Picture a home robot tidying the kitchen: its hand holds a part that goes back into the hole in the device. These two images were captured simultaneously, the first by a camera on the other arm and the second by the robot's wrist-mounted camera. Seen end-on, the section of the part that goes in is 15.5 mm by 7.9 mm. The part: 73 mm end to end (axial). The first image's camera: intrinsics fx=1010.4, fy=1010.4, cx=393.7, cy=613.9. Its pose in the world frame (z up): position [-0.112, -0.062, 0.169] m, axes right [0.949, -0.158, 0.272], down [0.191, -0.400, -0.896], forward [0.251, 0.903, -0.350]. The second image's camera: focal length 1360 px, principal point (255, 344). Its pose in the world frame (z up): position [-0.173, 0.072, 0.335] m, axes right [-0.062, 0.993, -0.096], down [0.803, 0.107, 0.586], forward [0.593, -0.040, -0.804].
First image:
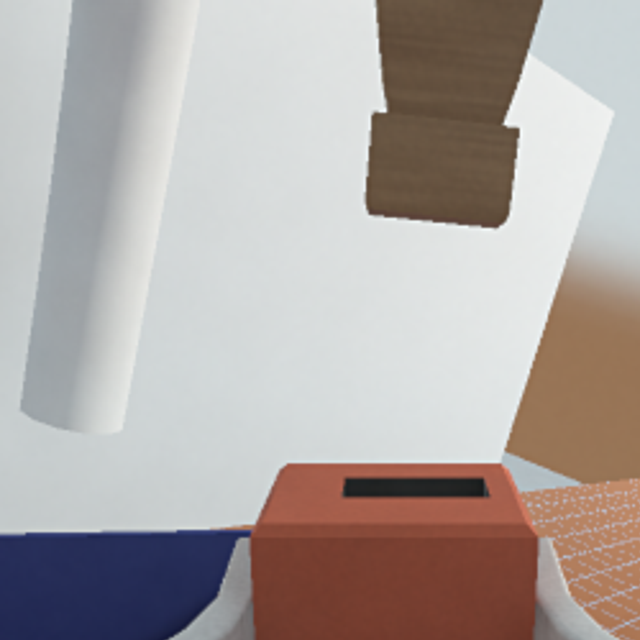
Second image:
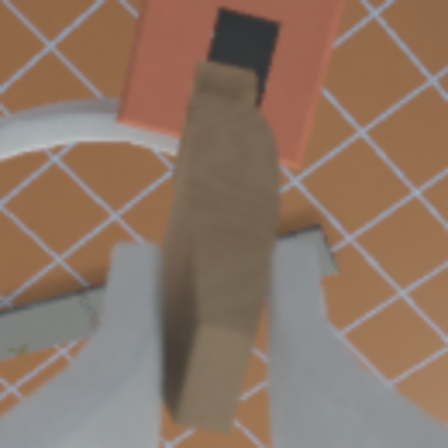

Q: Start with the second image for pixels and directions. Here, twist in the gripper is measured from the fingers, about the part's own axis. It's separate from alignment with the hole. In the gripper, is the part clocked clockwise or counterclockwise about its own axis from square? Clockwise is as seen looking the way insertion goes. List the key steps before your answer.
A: Across its tip, its midline runs from (186, 112) to (240, 124)
Square in the fingers, that would run from (186, 118) to (241, 118)
So it's rolled about 13° clockwise
Answer: Clockwise

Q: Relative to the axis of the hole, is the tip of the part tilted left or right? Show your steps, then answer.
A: Tip at (213, 118)
50 mm back along its center line: (214, 270)
If it were straight, that would be at (180, 216)
The difference has a component of 33.0 px right
At about 9.82 px/mm, that's 33.0 / 9.82 = 3.4 mm
Its tail end leans asin(3.4 / 50) = 4° that way, so its tip points left
Answer: Left

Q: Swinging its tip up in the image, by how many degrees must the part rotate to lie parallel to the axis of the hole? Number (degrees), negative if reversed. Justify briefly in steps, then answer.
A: Tip at (213, 118)
50 mm back along its center line: (214, 270)
If it were straight, that would be at (180, 216)
The difference has a component of 55.4 px down in the image
At about 9.48 px/mm, that's 55.4 / 9.48 = 5.8 mm
Its tail end leans asin(5.8 / 50) = 7° that way, so its tip points up in the image
Answer: -7

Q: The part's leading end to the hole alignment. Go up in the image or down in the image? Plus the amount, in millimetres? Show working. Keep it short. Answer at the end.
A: Tip at (213, 118), hole at (236, 70)
Gap along the axis ≈ 30.6 mm
Pushed straight in, it lands at (226, 80)
Its miss has a component of 10.0 px down in the image
Scale that way ≈ 6.45 px/mm
Offset = 10.0 / 6.45 = 1.6 mm
Answer: 1.6 mm up

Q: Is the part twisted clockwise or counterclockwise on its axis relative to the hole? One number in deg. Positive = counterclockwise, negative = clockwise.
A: +1

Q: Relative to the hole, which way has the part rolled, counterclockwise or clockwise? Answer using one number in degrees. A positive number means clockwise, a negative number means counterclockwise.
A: -1

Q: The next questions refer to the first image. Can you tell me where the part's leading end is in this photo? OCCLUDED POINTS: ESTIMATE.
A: (434, 219)

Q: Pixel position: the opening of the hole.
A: (415, 487)

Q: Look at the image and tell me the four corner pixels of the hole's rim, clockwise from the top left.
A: (345, 477), (483, 477), (491, 497), (341, 497)

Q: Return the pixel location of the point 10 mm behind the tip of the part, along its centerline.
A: (444, 120)

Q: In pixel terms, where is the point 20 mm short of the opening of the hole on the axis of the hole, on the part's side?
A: (416, 317)

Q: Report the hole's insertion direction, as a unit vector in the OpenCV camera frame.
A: [0.00, 0.93, 0.37]

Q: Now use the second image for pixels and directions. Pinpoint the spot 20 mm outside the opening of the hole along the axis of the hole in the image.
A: (229, 93)

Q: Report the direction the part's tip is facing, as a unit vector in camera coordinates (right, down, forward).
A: [-0.03, -0.46, 0.89]

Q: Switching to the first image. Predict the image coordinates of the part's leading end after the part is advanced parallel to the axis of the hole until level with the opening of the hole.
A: (430, 489)
